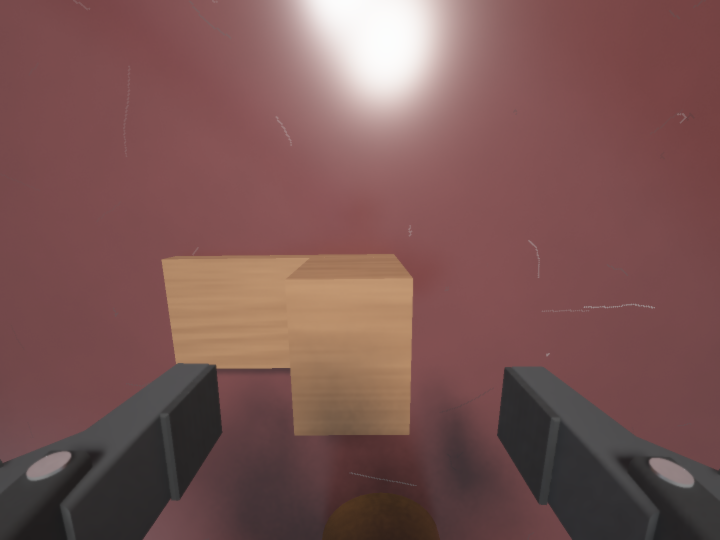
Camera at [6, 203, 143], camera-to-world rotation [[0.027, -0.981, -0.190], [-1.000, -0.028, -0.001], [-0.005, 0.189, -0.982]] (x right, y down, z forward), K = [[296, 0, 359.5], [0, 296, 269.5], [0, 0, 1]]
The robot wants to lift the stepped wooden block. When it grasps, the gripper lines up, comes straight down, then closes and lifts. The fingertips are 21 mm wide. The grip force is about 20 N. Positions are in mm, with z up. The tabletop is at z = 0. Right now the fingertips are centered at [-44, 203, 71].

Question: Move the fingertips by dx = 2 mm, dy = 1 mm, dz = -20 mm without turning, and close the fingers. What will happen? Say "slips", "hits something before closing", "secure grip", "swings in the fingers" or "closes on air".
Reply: secure grip
